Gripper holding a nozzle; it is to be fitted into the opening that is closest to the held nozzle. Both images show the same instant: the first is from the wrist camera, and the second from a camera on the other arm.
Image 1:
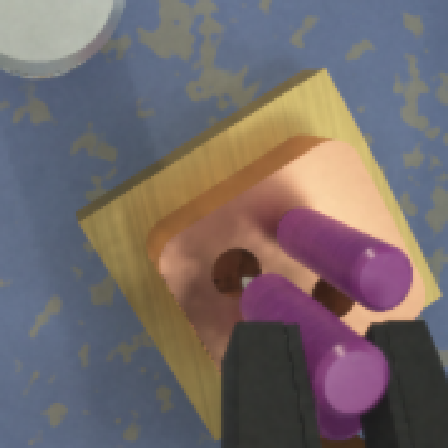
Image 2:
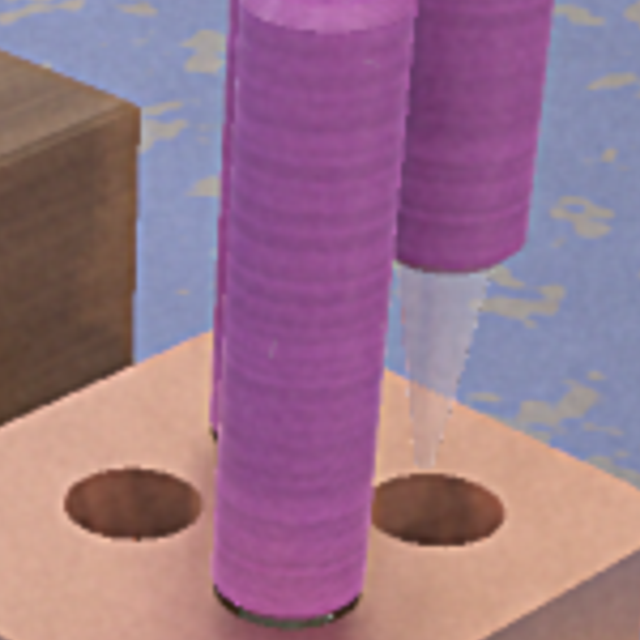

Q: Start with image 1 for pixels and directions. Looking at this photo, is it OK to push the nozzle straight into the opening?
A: Yes. It's lined up and straight, so guide it straight in.
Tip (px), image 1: (244, 280)
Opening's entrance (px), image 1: (236, 273)
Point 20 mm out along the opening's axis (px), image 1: (264, 298)
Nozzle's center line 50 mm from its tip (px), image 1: (337, 366)
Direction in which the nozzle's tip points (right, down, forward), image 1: [0.00, -0.22, 0.97]
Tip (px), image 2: (424, 464)
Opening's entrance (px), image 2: (434, 509)
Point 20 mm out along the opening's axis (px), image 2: (462, 235)
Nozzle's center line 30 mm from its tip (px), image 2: (467, 32)
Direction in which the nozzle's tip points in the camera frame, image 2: [0.03, 0.80, 0.60]
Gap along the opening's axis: 3.1 mm
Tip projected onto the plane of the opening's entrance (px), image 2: (420, 505)
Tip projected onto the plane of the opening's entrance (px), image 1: (240, 276)
